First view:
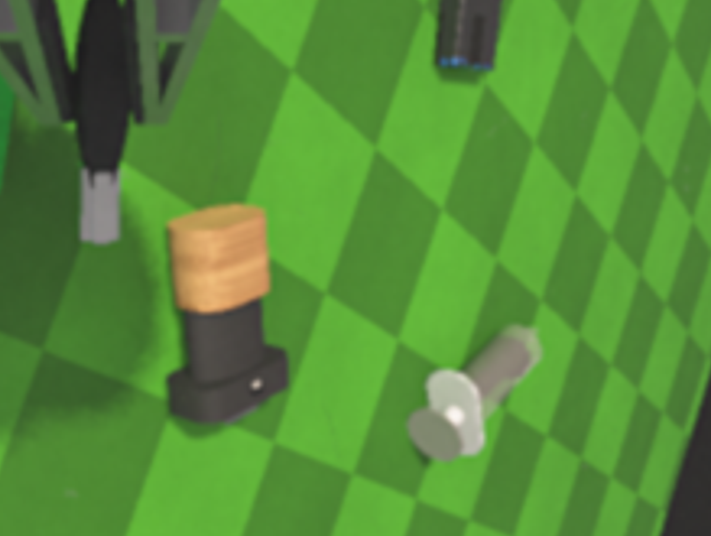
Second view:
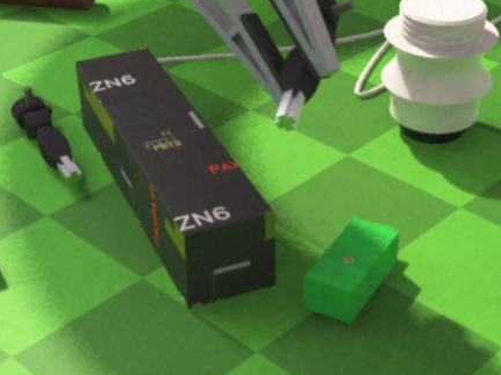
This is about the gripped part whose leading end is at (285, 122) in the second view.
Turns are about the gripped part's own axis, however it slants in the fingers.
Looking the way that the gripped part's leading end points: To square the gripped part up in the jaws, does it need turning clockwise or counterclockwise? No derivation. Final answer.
clockwise
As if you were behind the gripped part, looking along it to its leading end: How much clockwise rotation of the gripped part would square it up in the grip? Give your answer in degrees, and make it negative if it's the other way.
15.9
